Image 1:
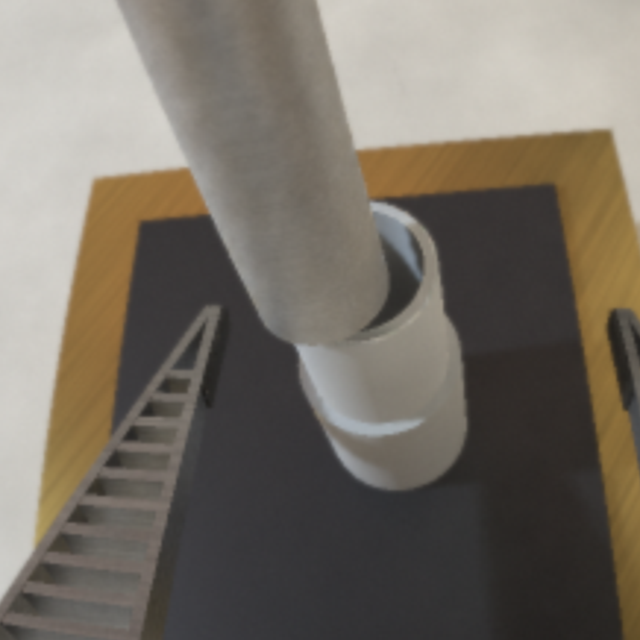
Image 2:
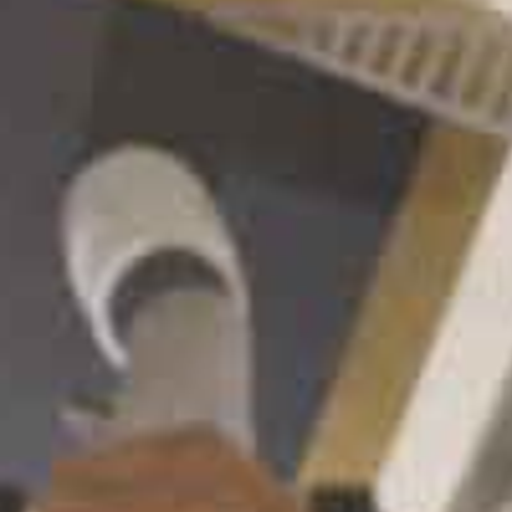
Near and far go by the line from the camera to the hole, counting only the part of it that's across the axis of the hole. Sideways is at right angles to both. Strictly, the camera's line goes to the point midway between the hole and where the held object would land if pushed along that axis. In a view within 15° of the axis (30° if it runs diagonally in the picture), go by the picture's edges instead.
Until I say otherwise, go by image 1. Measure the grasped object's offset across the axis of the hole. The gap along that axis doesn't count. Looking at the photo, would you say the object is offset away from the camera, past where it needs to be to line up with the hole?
No

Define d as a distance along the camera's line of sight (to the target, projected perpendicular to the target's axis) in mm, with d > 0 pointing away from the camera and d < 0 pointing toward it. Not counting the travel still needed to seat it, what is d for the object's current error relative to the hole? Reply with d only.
-3

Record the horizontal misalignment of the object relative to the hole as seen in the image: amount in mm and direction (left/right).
5 mm left

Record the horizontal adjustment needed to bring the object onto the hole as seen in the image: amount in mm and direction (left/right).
5 mm right

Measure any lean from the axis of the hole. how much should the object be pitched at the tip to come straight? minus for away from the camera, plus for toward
-8°

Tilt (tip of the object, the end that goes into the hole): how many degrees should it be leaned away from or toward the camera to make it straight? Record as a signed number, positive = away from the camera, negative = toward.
8°

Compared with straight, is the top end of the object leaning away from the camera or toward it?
Away
